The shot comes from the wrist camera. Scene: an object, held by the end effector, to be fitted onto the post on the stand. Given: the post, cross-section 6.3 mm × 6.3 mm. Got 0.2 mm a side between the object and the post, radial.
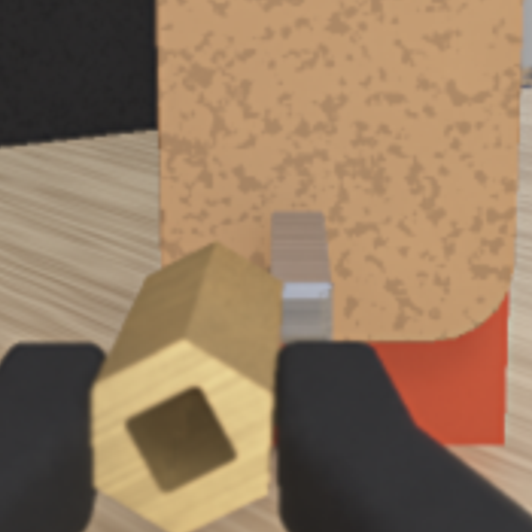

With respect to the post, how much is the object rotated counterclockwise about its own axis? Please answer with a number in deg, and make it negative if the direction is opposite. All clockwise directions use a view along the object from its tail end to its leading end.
27.8
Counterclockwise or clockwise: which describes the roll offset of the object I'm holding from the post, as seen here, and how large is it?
Counterclockwise, 27.8°.
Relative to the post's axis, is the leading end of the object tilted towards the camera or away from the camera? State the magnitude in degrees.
away, 2.7 degrees
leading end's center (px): [213, 317]
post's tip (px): [301, 316]
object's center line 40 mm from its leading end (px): [184, 428]
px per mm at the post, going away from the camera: 9.6
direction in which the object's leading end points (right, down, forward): [0.07, -0.19, 0.98]
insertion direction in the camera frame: [0.04, -0.24, 0.97]
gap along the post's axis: 1 mm
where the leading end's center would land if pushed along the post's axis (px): [214, 313]
